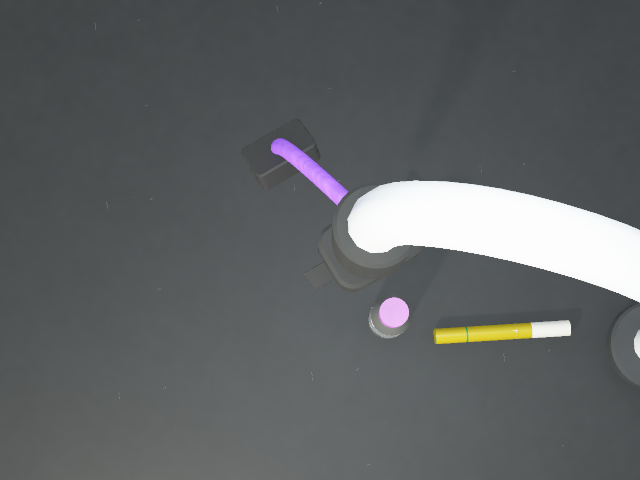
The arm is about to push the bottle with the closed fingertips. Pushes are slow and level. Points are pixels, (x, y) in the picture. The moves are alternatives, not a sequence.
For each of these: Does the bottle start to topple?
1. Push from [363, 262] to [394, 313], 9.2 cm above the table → Yes.
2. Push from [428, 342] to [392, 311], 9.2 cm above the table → Yes.
